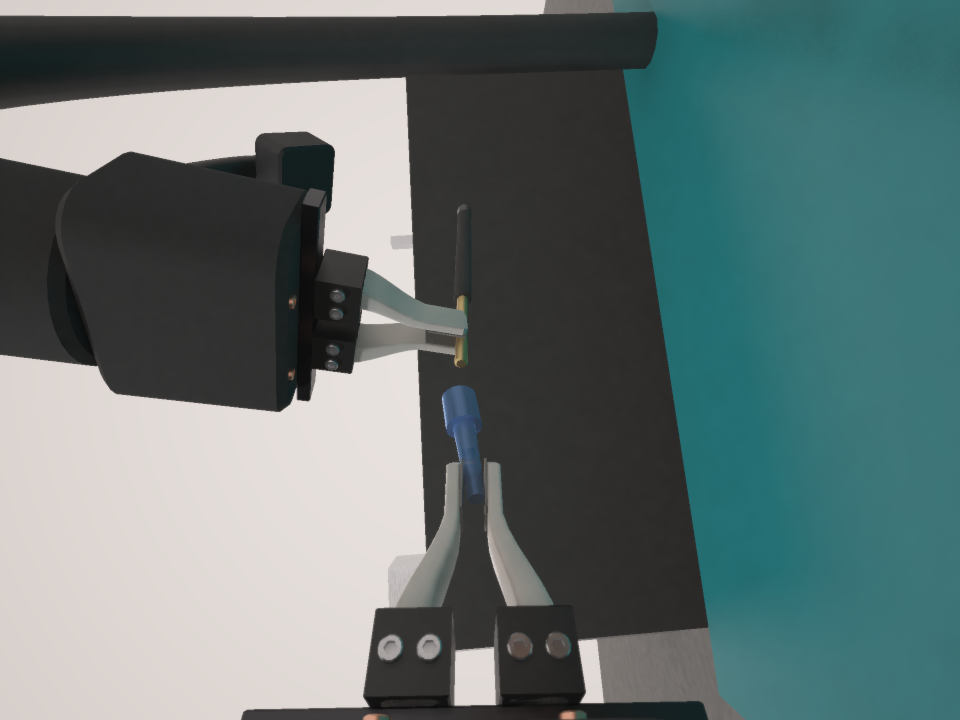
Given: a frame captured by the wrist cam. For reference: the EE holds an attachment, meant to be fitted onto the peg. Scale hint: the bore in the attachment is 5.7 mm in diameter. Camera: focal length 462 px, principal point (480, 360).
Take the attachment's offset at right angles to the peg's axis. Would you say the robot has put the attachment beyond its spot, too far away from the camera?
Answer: No

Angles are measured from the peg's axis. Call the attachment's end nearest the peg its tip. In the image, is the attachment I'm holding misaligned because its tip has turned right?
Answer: No

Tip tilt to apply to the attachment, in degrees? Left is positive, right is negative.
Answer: -8°
